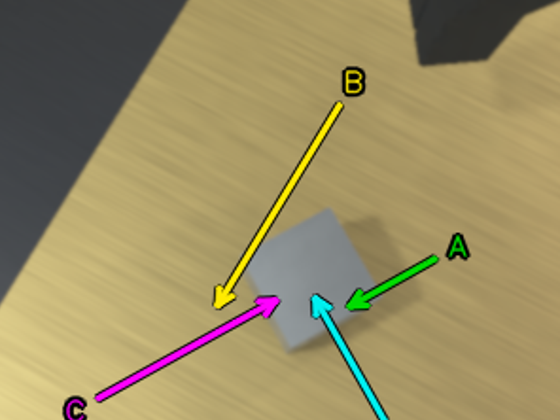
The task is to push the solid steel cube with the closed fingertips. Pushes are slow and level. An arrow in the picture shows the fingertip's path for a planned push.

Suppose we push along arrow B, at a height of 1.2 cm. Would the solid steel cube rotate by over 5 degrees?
Yes.
